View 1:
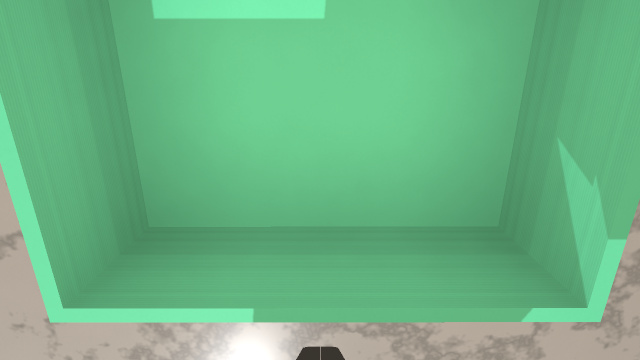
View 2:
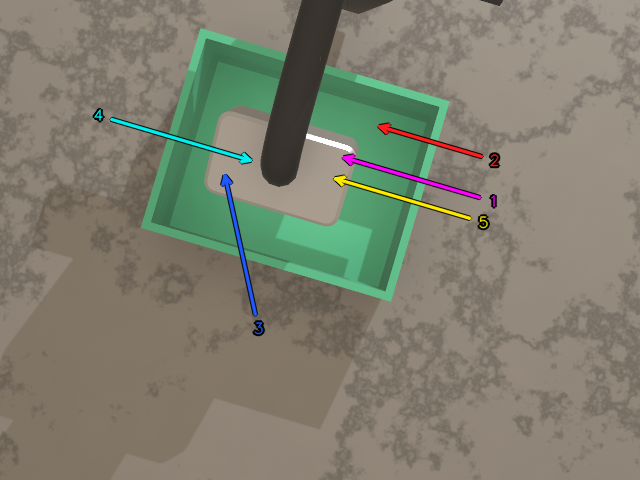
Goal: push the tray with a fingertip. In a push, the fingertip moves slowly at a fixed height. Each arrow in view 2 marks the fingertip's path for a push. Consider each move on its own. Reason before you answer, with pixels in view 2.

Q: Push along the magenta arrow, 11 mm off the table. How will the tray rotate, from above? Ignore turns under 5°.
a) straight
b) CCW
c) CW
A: Center of mass: [297, 171]
Path: [479, 197] to [344, 157]
Looking along the push, its line passes 15 mm right of the center of mass.
Pushing on the right turns it counterclockwise.
Answer: b

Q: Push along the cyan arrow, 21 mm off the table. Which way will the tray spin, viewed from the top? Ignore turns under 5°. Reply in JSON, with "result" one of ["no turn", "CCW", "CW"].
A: Center of mass: [297, 171]
Path: [111, 119] to [250, 160]
Looking along the push, its line passes 2 mm right of the center of mass.
That leaves almost no lever to turn it.
Answer: {"result": "no turn"}

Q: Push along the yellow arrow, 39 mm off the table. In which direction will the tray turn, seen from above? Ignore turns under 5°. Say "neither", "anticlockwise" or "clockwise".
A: Center of mass: [297, 171]
Path: [469, 218] to [335, 178]
Looking along the push, its line passes 1 mm left of the center of mass.
That leaves almost no lever to turn it.
Answer: neither
